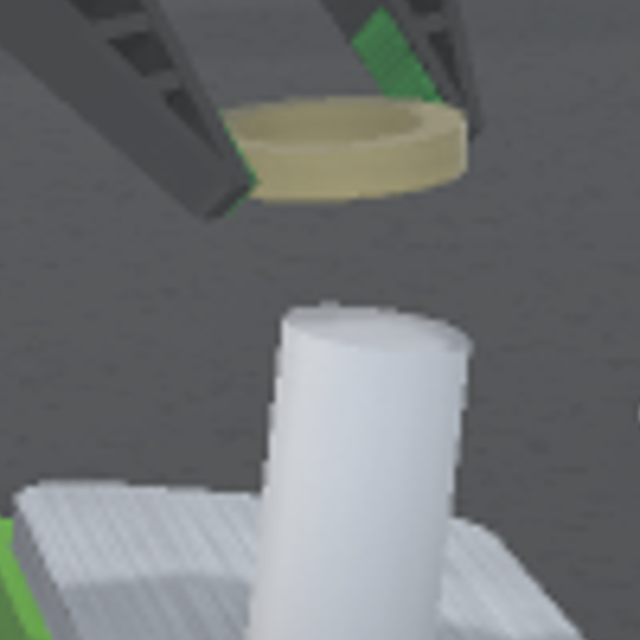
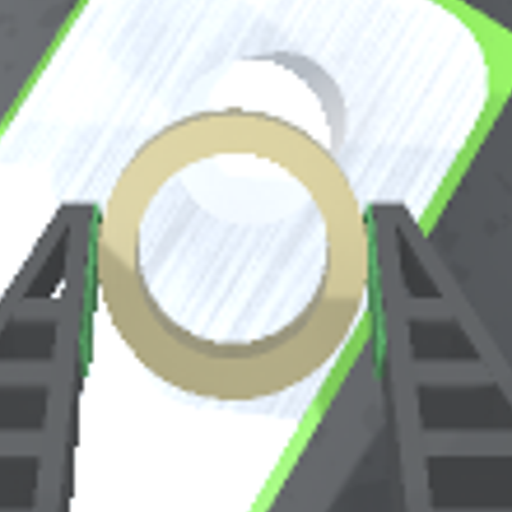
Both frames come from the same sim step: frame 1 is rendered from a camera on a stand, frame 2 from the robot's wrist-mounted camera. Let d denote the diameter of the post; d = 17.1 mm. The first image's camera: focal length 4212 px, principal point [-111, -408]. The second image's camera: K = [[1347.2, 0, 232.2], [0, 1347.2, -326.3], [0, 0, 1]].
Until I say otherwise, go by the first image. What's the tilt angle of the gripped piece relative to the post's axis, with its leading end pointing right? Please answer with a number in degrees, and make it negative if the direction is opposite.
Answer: 10

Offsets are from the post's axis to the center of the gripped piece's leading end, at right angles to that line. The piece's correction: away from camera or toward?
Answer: Toward the camera.

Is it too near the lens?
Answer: No

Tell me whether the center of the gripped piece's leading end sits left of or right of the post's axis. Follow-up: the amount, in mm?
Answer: Left, 5.9 mm

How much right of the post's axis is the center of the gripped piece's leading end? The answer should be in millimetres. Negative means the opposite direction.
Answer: -5.9
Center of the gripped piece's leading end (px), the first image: [329, 172]
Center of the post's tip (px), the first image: [376, 328]
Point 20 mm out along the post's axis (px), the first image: [401, 112]
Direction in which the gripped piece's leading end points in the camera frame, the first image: [0.06, 1.00, 0.07]
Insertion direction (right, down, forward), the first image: [-0.11, 0.99, 0.06]
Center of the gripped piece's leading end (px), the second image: [232, 242]
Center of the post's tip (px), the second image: [250, 141]
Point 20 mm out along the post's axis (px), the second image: [223, 160]
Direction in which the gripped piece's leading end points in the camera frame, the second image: [0.00, 0.15, 0.99]
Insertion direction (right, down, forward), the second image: [0.14, 0.24, 0.96]
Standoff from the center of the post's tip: 12.7 mm
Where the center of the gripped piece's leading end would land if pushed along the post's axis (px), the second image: [249, 223]
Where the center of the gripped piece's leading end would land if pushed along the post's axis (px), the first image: [313, 306]

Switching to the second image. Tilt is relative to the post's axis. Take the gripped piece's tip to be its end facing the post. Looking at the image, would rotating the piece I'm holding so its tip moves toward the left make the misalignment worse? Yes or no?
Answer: Yes

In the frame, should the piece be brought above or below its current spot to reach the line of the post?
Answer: Above

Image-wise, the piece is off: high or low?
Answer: Low
